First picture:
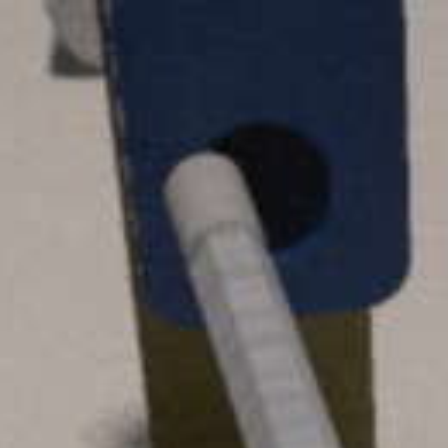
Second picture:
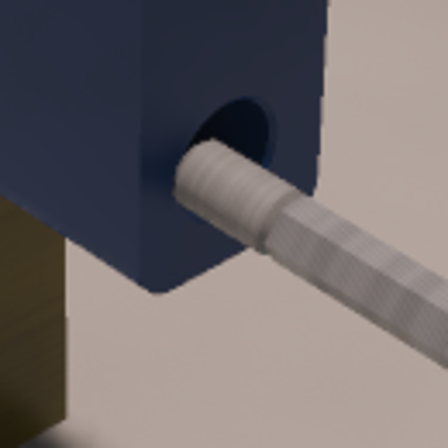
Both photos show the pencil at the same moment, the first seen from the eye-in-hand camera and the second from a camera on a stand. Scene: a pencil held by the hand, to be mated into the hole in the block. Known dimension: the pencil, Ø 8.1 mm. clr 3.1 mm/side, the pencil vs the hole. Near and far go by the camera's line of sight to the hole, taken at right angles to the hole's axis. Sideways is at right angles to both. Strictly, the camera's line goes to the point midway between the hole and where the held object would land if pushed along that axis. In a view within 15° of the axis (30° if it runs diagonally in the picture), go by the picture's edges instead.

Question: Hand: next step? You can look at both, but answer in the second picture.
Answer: Tilt the pencil's tail end 8.2° toward the camera, pivoting on its leading end. Move the pencil 3 mm up in the image and 6 mm away from the camera. Then slide it straight in.
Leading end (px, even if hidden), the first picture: (202, 185)
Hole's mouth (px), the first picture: (263, 194)
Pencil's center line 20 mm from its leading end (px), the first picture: (242, 300)
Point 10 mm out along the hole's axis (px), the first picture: (274, 241)
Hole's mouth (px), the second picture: (227, 160)
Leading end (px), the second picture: (192, 168)
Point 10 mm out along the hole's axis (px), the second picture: (292, 198)
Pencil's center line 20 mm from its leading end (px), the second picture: (335, 256)
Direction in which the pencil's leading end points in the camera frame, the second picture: [-0.70, -0.45, 0.56]
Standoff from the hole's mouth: 1 mm
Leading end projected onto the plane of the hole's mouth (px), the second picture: (188, 166)
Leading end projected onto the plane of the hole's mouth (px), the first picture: (202, 182)
